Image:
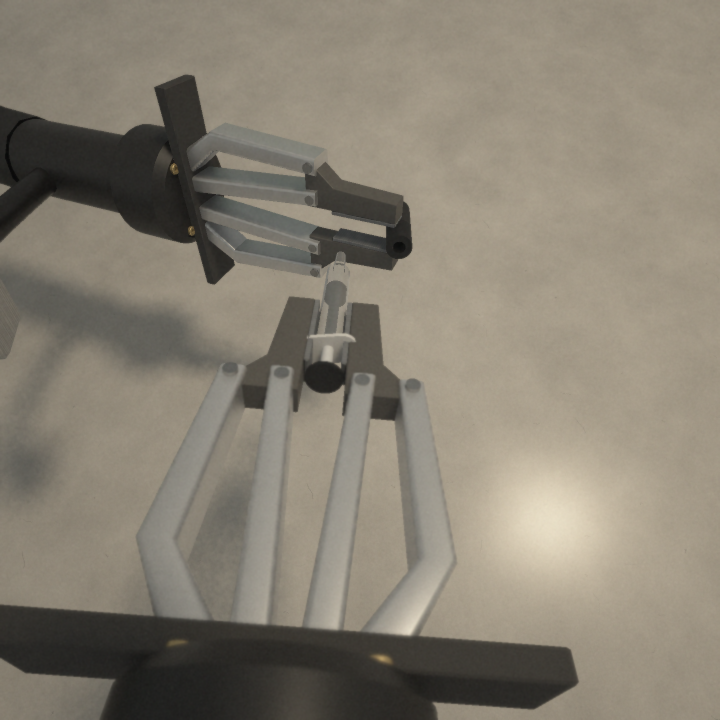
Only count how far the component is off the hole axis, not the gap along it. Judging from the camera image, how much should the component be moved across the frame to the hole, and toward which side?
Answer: 26.5 mm toward the right
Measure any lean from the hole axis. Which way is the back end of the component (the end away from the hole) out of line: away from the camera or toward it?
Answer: Toward it
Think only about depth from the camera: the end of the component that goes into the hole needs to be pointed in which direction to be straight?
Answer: Toward the camera
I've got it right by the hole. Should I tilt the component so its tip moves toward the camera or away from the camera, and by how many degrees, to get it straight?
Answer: Tip toward the camera, 6°
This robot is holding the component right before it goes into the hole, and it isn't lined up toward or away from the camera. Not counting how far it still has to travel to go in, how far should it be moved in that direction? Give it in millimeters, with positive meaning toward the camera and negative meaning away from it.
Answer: +4.1 mm
